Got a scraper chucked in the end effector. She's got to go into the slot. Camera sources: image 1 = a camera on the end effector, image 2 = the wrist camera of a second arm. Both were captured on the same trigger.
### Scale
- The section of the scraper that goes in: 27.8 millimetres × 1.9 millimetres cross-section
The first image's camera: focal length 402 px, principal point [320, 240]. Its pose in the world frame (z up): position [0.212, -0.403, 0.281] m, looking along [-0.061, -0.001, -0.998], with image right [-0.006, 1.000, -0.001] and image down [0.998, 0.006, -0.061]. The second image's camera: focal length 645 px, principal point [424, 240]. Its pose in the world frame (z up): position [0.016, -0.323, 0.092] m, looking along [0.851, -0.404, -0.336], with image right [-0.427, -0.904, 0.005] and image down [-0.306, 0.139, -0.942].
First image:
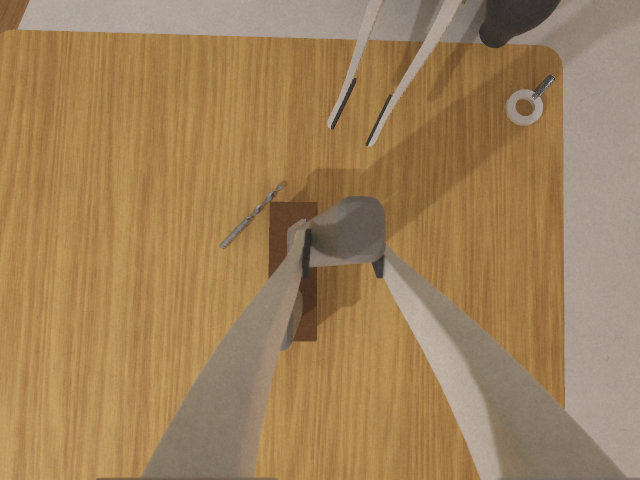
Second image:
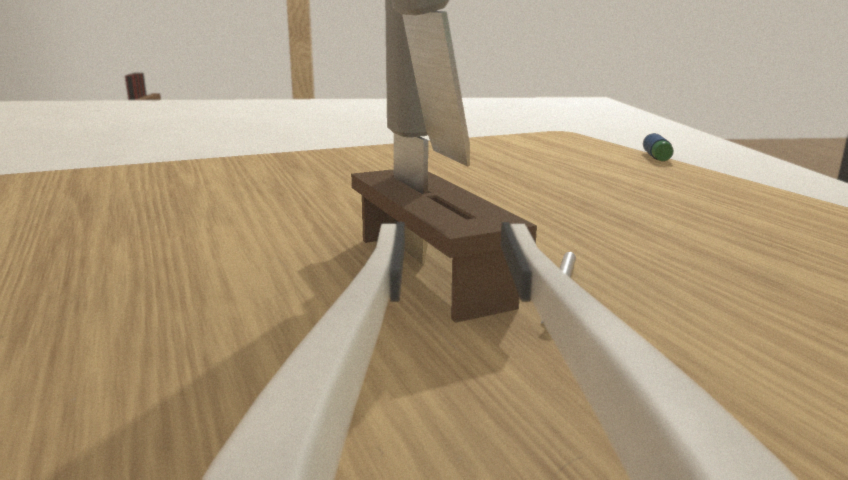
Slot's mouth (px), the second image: [450, 206]
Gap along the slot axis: 15.8 mm
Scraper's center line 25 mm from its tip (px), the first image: [295, 250]

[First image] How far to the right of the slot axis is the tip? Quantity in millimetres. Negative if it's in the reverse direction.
-1.9

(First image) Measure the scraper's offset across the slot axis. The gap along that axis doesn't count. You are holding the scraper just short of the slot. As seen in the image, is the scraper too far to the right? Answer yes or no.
No
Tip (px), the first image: [287, 253]
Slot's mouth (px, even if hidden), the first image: [293, 247]
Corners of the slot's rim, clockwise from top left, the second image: [428, 196], [435, 195], [474, 217], [467, 218]

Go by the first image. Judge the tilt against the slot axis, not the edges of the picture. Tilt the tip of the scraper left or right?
Right

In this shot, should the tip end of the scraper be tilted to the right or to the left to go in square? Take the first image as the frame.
It should be tilted to the right.
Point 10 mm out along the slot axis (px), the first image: [291, 247]
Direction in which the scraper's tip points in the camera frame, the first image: [-0.23, 0.08, 0.97]

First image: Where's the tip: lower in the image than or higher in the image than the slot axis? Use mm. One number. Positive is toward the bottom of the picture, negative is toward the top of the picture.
3.8

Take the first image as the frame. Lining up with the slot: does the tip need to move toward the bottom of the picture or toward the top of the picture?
Up
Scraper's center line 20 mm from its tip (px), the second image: [439, 100]
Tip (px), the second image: [450, 157]
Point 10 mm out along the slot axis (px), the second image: [450, 177]
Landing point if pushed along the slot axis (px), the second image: [450, 202]

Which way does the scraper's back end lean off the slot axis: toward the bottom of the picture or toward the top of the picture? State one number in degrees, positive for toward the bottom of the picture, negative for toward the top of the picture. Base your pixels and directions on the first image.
-1

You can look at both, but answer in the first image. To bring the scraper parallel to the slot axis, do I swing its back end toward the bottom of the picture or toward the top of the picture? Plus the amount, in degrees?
1 deg down
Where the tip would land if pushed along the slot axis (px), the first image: [289, 254]

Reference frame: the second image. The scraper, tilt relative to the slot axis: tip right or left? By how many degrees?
11 deg right

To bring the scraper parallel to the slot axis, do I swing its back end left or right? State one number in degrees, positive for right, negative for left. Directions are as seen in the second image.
11

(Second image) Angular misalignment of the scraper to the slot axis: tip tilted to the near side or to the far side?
Far side

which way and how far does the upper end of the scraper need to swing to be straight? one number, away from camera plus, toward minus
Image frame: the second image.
+8°
